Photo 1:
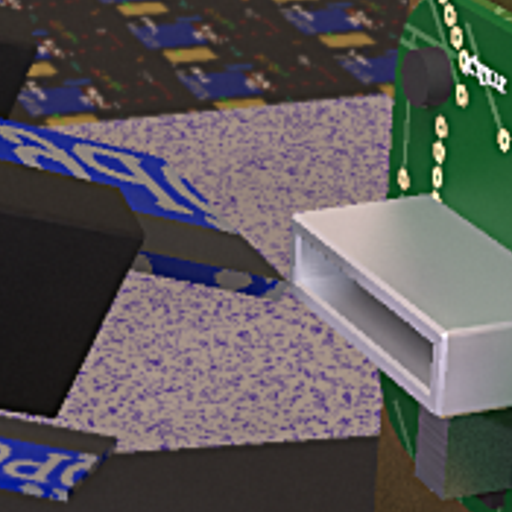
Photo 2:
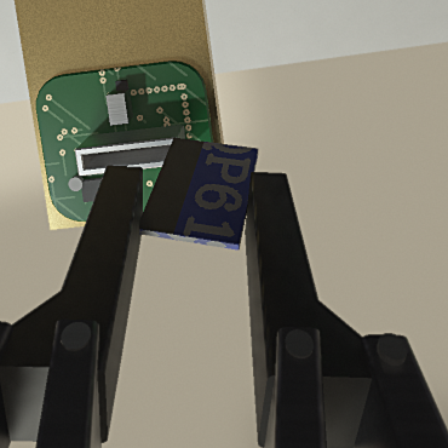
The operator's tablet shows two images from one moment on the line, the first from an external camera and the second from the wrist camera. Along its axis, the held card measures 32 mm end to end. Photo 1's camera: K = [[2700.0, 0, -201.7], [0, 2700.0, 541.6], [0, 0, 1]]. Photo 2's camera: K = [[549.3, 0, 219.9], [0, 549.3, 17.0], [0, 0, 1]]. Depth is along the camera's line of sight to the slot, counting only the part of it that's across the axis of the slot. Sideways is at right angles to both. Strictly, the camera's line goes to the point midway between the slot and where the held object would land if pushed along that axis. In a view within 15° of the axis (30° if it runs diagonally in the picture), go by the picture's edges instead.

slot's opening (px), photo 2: (127, 157)
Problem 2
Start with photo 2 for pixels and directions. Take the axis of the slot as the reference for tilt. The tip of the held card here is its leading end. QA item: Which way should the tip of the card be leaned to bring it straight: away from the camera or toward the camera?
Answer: The tip should be leaned 25° away from the camera.
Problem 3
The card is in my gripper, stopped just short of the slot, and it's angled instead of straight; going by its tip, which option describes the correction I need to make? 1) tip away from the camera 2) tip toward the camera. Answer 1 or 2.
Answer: 1
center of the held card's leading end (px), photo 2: (215, 145)
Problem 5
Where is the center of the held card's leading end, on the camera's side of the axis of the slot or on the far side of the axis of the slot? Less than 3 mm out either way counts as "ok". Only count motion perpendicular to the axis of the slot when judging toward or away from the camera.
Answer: camera's side
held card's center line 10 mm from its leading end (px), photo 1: (141, 209)
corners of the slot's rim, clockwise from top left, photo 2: (81, 155), (171, 144), (173, 159), (84, 169)
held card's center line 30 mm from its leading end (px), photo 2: (189, 232)
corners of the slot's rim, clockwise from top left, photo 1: (297, 238), (431, 345), (427, 391), (295, 280)
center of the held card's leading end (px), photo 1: (220, 227)
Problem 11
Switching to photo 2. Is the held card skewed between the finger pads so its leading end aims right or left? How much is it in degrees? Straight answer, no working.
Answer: right, 11°
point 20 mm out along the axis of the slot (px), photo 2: (109, 183)
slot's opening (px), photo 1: (360, 311)
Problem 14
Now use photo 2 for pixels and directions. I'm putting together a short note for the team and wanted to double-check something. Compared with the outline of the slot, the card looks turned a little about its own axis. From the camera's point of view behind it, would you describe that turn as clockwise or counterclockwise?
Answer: Clockwise
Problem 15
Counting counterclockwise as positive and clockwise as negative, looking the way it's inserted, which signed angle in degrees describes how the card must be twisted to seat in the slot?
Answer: 10°
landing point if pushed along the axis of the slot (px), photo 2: (216, 143)
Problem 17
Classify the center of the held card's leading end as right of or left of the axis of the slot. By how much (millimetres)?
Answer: right, 21 mm
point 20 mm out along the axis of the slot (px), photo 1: (148, 343)
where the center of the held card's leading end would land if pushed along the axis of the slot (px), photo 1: (240, 224)
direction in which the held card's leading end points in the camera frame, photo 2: [0.20, -0.47, 0.86]
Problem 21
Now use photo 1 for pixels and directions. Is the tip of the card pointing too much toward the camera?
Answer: No
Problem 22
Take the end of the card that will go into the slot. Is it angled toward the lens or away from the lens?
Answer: Away from the lens
